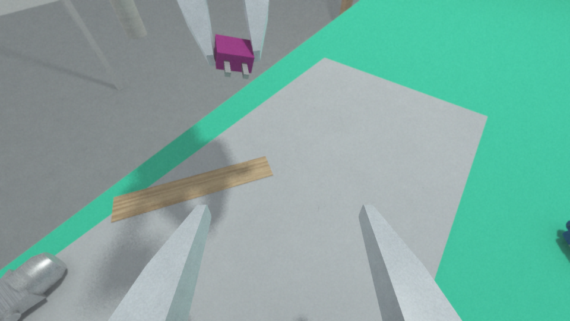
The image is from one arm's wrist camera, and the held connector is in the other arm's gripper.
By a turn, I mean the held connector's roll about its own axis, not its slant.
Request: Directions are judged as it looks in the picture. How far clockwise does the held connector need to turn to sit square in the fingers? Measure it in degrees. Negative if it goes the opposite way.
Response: -15

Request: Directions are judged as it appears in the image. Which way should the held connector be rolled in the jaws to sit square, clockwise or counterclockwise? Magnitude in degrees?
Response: 15° counterclockwise
